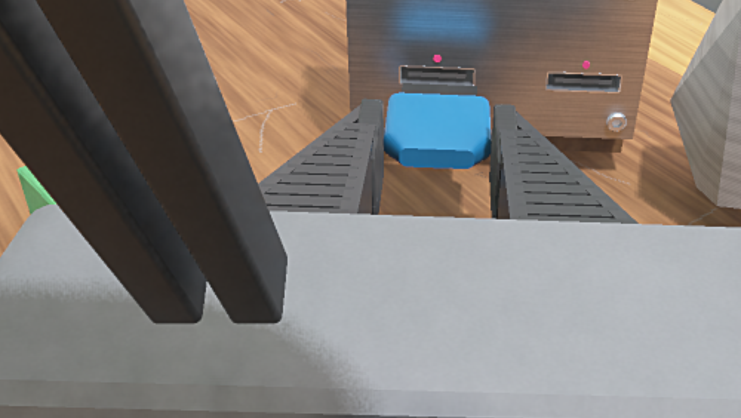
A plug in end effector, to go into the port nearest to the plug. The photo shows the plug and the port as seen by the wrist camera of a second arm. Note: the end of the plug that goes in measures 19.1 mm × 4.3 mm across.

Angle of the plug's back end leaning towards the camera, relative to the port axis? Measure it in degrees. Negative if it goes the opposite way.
1
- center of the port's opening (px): (437, 76)
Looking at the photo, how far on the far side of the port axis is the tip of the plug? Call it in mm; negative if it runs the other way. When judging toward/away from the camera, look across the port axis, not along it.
0
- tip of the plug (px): (439, 91)
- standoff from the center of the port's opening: 9 mm
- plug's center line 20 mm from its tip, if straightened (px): (438, 129)
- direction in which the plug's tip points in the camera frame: [-0.01, -0.63, 0.78]
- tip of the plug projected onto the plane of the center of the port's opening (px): (440, 76)
